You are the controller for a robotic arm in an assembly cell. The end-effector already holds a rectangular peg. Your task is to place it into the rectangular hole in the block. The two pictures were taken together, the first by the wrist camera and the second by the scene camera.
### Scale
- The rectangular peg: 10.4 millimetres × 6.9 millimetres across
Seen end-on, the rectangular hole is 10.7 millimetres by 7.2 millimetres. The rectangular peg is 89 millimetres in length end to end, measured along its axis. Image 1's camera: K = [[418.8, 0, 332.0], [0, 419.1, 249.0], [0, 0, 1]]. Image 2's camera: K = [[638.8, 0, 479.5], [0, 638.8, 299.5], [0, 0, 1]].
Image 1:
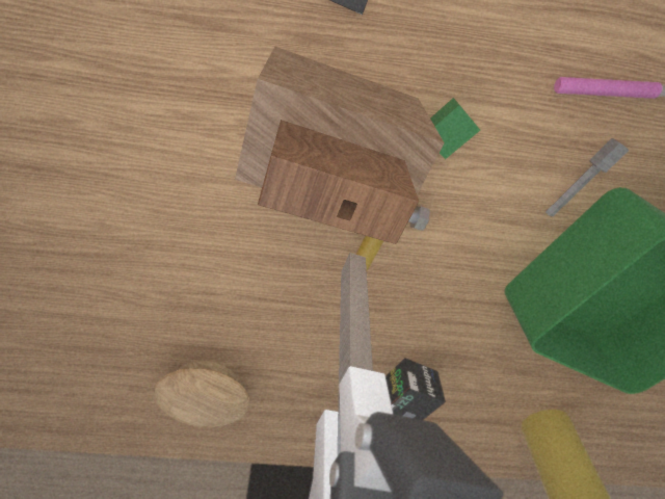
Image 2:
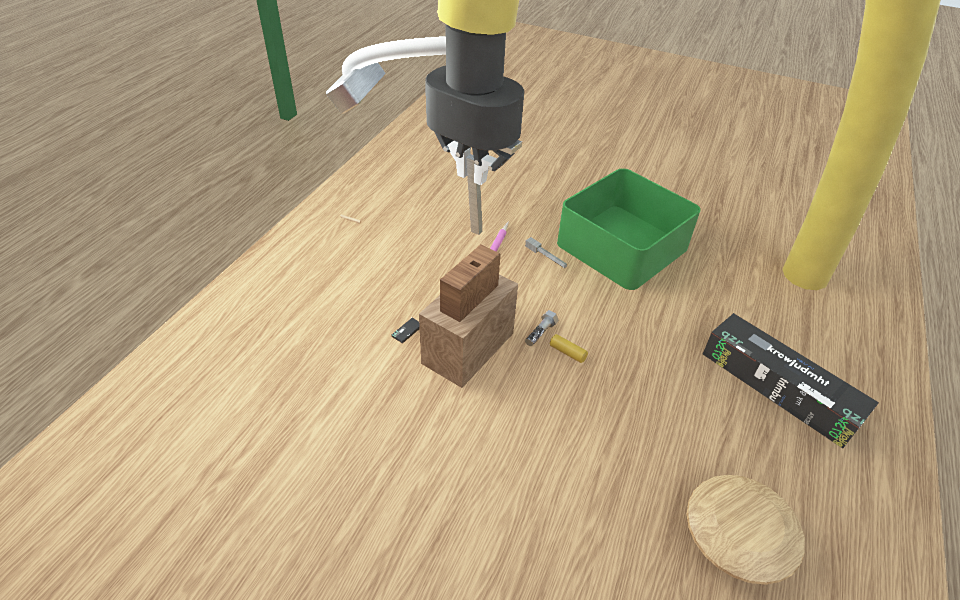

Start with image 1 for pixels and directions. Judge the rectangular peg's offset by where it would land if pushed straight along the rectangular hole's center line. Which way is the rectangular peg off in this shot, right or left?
It's off to the right.
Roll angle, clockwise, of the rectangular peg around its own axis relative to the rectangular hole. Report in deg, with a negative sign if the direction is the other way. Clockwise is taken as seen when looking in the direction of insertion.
0
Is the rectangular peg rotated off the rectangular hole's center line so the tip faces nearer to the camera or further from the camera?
further
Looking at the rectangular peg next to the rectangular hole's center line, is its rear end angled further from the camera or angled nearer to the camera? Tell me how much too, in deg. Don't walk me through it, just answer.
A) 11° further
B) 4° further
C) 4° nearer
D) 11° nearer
C
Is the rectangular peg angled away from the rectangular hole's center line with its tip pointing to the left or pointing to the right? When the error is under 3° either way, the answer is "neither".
neither
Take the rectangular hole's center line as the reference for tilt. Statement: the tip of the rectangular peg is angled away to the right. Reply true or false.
true
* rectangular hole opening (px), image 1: (347, 210)
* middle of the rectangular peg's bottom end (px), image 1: (353, 265)
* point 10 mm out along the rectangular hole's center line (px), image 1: (347, 221)
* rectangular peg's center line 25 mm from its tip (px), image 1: (354, 304)
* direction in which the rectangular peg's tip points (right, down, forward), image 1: [0.03, -0.53, 0.85]
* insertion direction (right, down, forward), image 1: [-0.01, -0.59, 0.81]
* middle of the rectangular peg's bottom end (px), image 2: (476, 231)
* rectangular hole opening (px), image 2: (475, 263)
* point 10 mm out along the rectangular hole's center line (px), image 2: (475, 256)
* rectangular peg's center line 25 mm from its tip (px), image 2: (475, 212)
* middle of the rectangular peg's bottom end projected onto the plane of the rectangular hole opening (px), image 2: (475, 263)
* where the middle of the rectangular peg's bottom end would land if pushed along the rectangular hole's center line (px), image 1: (349, 210)
